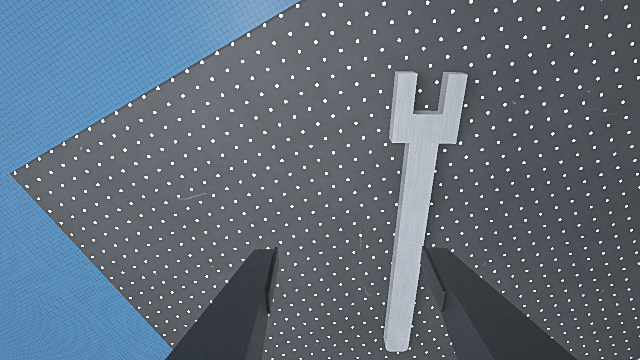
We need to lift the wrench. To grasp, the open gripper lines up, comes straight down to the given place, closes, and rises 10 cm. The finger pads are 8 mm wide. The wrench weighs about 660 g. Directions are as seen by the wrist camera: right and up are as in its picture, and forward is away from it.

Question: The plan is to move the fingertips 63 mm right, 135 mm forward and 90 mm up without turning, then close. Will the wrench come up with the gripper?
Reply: No.

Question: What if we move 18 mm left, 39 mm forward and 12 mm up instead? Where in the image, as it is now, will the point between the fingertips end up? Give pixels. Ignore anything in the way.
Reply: (304, 213)

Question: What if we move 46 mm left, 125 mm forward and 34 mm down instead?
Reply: (270, 265)

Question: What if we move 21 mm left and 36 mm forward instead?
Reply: (297, 239)
